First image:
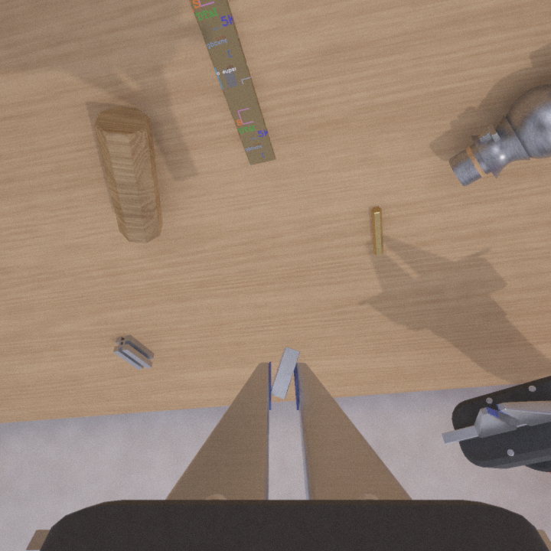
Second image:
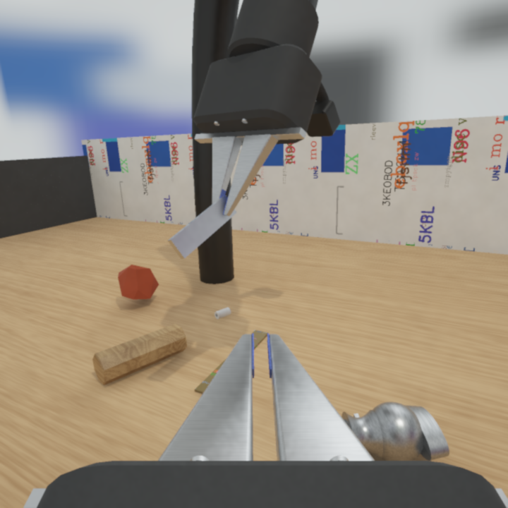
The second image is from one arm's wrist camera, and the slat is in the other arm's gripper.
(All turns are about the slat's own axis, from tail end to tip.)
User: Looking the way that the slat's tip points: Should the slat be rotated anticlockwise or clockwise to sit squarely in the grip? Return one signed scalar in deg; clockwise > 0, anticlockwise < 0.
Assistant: -19
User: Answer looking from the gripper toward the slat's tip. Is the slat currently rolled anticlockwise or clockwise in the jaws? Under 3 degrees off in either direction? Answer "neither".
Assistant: Clockwise
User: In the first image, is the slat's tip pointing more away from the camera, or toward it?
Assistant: Away
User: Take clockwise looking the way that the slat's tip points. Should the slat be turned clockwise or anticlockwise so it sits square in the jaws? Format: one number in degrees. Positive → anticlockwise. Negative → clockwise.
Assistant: +19
